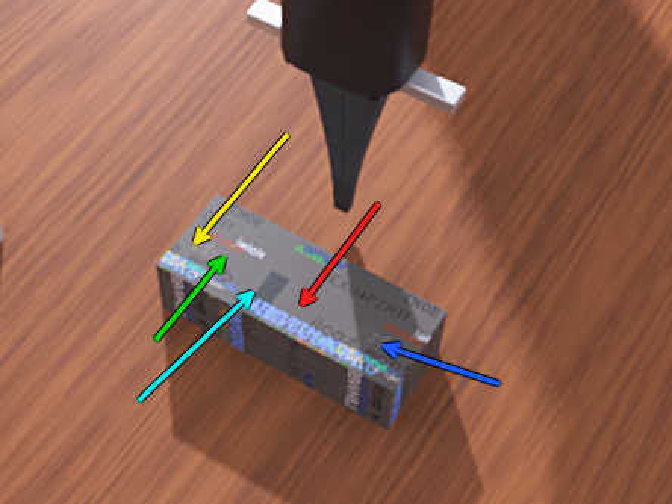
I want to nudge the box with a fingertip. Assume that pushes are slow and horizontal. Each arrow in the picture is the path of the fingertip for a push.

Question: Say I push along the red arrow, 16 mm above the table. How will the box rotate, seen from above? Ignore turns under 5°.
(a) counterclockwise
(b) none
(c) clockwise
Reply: b
